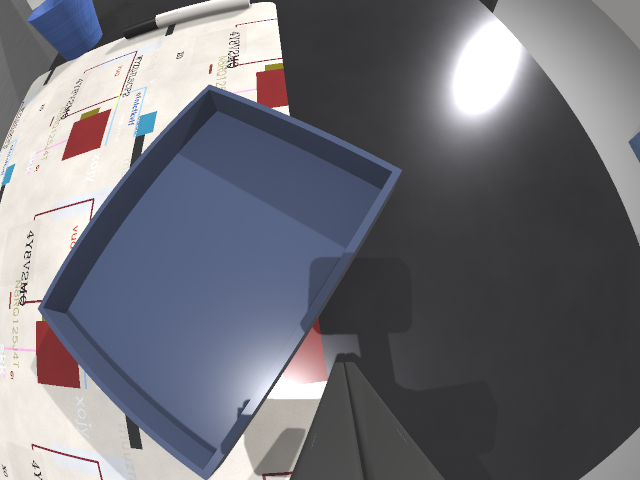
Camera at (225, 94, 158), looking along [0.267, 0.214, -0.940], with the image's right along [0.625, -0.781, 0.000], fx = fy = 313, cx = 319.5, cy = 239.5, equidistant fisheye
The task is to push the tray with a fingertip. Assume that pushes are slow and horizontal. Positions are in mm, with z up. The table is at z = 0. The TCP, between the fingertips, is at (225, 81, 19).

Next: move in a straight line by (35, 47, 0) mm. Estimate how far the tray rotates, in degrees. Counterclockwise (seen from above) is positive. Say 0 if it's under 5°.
15

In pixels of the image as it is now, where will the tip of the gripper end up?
(309, 243)

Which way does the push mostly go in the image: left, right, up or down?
up

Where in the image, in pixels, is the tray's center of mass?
(203, 255)

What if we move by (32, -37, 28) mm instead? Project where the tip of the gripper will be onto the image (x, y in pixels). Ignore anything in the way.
(477, 355)
